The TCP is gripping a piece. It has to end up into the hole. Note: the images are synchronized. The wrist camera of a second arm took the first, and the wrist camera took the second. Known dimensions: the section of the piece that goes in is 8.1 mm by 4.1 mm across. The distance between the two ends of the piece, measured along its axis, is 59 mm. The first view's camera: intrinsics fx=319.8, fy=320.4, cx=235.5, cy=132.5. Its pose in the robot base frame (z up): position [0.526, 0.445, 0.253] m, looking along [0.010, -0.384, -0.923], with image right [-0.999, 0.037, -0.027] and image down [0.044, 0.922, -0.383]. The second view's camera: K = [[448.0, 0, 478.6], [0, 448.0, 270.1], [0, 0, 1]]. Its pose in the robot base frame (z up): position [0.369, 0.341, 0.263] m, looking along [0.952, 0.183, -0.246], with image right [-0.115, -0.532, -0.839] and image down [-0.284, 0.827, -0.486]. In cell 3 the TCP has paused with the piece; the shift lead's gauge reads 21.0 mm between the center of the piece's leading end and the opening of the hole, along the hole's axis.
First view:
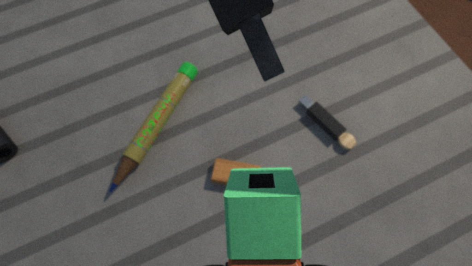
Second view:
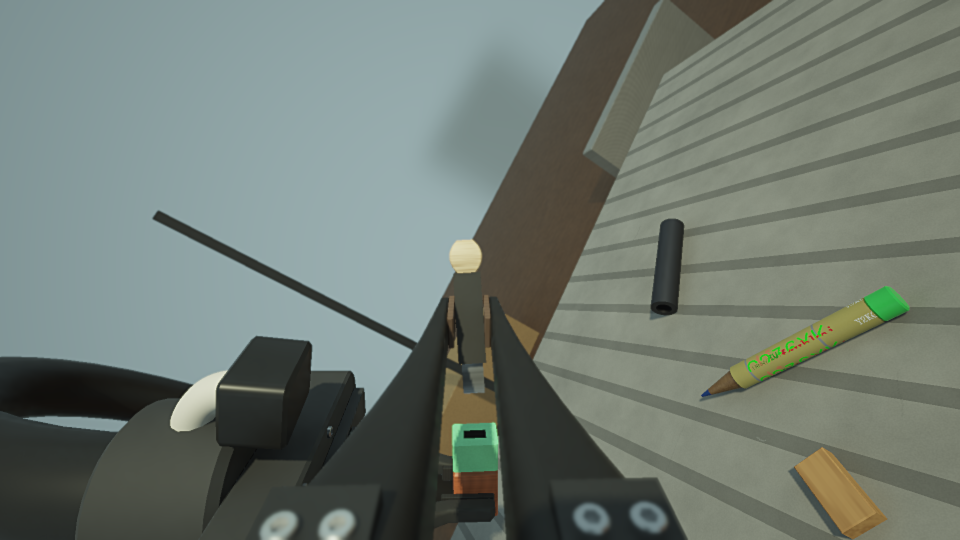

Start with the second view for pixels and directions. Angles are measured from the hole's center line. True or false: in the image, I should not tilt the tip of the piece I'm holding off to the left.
False
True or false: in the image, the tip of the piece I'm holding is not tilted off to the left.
True
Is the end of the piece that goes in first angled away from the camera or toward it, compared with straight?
toward
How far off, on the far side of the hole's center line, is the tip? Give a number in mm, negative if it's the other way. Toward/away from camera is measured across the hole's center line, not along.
-3.0
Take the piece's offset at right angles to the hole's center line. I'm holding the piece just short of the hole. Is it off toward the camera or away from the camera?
It's off toward the camera.
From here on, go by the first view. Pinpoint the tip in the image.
(273, 76)
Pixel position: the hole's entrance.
(261, 180)
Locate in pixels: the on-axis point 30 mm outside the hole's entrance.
(256, 28)
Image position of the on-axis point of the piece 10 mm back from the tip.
(251, 27)
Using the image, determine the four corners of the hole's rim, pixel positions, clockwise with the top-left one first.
(249, 173), (273, 173), (275, 188), (248, 188)
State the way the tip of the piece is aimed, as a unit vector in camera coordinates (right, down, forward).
[0.44, 0.88, 0.17]
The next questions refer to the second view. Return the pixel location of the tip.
(474, 392)
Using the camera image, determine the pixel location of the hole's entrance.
(474, 434)
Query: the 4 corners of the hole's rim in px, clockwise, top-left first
(463, 430), (485, 429), (486, 437), (463, 438)
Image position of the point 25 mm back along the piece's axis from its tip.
(469, 326)
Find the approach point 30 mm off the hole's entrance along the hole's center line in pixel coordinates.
(473, 367)
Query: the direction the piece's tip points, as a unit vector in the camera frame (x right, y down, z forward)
[0.07, 0.99, -0.11]
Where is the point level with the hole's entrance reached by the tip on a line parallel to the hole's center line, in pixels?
(474, 438)
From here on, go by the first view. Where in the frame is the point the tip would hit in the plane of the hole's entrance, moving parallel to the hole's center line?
(276, 180)
